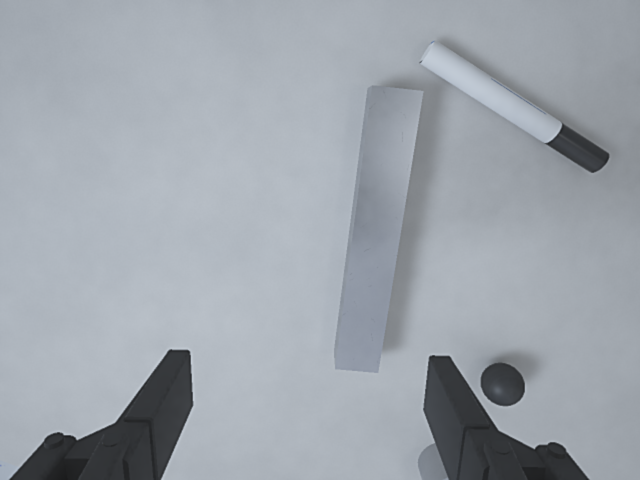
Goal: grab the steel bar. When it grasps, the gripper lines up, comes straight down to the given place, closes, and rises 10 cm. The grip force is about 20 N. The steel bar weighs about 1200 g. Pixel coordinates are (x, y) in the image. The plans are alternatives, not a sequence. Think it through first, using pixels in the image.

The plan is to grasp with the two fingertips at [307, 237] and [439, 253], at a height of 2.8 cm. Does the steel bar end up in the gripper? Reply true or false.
Way in: clear.
Between the pads: nothing. They close 0.3 cm short of it.
Answer: false

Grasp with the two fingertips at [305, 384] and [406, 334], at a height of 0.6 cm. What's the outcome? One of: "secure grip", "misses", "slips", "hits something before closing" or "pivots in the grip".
Way in: clear.
The fingers overlap it by 1.9 cm from their tips.
They meet a corner or a slope.
That's too steep for friction to hold.
Answer: slips

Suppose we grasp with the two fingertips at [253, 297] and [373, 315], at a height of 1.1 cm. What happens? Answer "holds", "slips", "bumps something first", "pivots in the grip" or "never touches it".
Way in: a finger hits the steel bar at [373, 339].
Answer: bumps something first

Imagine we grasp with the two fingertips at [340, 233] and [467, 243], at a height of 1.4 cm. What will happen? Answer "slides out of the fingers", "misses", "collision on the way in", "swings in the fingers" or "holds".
Way in: clear.
The fingers overlap it by 1.2 cm from their tips.
Width at the pads: 3.1 cm
Once gripped, the pads press on it head-on.
Weight: about 1200 g
Center of mass: [373, 237], 0.1 cm horizontally from the middle of where it's gripped
The pads can hold that.
Answer: holds

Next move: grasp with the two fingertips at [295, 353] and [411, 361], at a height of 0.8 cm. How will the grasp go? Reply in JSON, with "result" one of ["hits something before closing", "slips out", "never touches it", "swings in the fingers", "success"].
Way in: clear.
The fingers overlap it by 1.7 cm from their tips.
Width at the pads: 3.1 cm
Once gripped, the pads press on it head-on.
Weight: about 1200 g
Center of mass: [373, 237], 9.5 cm horizontally from the middle of where it's gripped
That's more twist than the pads can resist.
Answer: {"result": "swings in the fingers"}

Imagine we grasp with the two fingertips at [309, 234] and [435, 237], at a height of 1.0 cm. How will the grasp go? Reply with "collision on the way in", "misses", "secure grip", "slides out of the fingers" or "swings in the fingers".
Way in: clear.
The fingers overlap it by 1.5 cm from their tips.
Width at the pads: 3.3 cm
Once gripped, the pads press on it about 5° from head-on.
Weight: about 1200 g
Center of mass: [373, 237], 0.0 cm horizontally from the middle of where it's gripped
The pads can hold that.
Answer: secure grip

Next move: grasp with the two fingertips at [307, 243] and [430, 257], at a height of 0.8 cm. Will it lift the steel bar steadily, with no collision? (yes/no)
Way in: clear.
The fingers overlap it by 1.8 cm from their tips.
Width at the pads: 3.1 cm
Once gripped, the pads press on it head-on.
Weight: about 1200 g
Center of mass: [373, 237], 1.1 cm horizontally from the middle of where it's gripped
The pads can hold that.
Answer: yes

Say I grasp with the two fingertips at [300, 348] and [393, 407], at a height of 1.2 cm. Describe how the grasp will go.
Way in: clear.
The fingers overlap it by 1.4 cm from their tips.
They only catch its edge, so the first finger pushes it aside.
Answer: A finger catches its edge, and pushes it aside.
